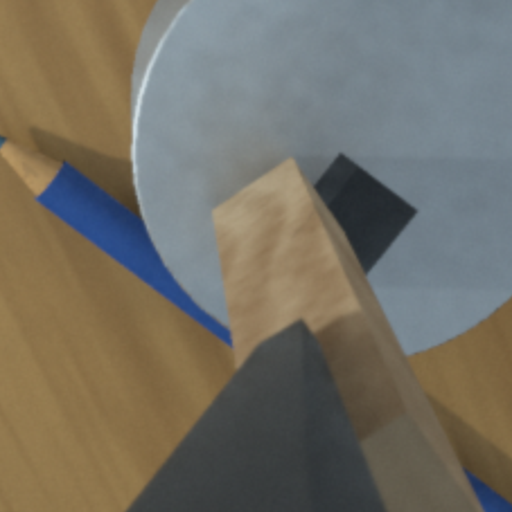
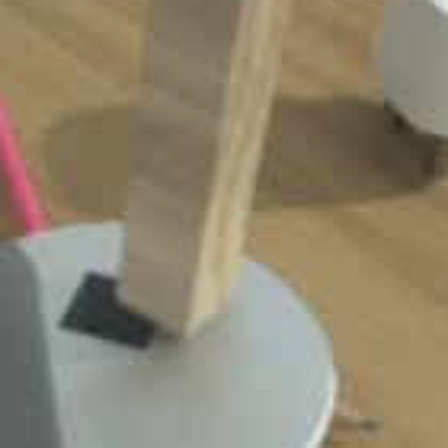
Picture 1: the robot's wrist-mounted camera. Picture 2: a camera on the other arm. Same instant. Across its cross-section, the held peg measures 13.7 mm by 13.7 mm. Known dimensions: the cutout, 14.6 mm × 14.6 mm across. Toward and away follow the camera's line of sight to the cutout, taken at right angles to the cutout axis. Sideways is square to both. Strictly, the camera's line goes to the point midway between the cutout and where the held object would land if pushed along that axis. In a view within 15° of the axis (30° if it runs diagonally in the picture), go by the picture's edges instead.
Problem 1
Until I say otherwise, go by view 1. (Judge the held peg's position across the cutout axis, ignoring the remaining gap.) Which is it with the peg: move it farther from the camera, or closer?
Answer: Move it farther from the camera, 5 mm.
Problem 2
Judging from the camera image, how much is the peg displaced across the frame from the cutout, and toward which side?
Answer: 9 mm toward the left
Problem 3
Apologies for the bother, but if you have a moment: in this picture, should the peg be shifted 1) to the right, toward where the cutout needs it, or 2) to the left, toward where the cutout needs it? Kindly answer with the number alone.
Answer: 1
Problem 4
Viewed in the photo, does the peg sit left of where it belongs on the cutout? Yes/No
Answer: Yes
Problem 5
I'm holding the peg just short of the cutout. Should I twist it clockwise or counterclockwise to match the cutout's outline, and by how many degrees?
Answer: Counterclockwise, 18 degrees.
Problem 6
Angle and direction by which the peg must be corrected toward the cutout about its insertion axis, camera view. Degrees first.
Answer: 18° counterclockwise
